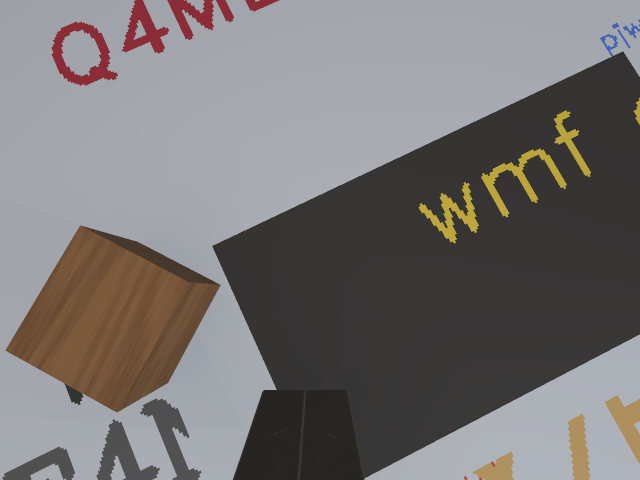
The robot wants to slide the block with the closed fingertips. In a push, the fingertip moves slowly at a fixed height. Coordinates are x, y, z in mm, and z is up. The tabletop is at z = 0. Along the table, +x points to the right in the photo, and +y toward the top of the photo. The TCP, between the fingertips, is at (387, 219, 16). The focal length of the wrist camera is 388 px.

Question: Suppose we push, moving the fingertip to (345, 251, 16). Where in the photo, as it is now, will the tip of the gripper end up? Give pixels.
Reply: (135, 296)

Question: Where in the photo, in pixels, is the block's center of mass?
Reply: (128, 312)

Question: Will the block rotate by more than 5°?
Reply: Yes.

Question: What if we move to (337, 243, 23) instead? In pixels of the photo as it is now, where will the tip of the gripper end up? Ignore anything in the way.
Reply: (82, 333)

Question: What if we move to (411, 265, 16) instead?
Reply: (400, 238)
